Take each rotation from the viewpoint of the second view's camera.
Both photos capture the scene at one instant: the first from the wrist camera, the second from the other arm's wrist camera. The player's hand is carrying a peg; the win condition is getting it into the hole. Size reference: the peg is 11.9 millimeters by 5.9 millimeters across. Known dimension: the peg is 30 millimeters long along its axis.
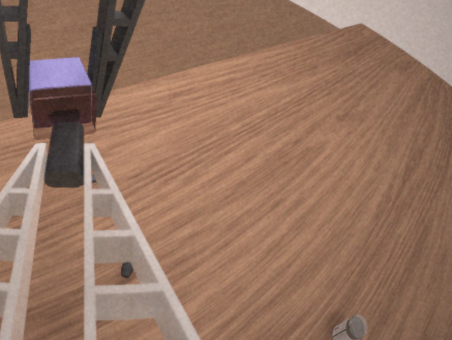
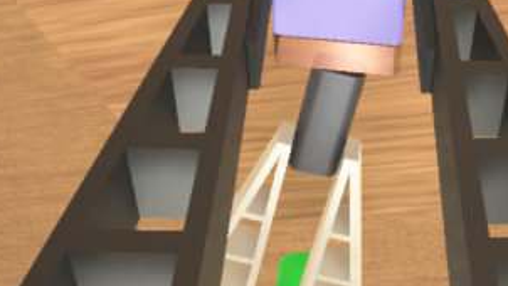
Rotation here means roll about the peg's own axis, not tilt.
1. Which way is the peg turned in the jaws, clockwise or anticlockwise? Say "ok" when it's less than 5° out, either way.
ok
